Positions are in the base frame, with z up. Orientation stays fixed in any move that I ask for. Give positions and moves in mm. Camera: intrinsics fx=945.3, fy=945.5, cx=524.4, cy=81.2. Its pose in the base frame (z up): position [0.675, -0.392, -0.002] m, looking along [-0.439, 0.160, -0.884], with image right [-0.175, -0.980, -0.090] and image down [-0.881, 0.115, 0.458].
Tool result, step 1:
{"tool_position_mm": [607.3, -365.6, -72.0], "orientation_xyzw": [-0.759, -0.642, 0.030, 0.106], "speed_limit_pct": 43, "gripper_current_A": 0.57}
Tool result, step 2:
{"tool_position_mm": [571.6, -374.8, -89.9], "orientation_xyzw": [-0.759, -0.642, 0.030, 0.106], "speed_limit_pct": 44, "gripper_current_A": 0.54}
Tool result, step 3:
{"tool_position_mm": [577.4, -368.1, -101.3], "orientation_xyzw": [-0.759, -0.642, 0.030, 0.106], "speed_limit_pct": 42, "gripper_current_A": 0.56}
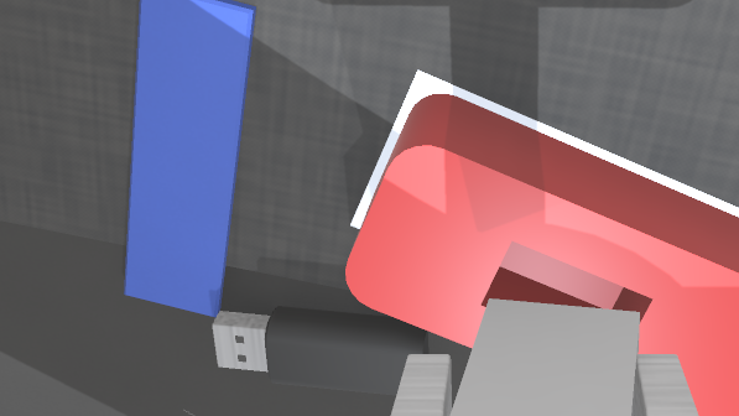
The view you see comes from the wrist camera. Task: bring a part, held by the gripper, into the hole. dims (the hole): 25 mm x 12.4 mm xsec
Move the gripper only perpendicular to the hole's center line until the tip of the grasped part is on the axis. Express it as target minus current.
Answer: [-0.5, -0.8, 0.0]

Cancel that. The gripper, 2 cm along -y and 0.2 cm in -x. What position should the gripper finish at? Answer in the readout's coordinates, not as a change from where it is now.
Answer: [575.4, -388.1, -101.3]

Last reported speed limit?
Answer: 42%
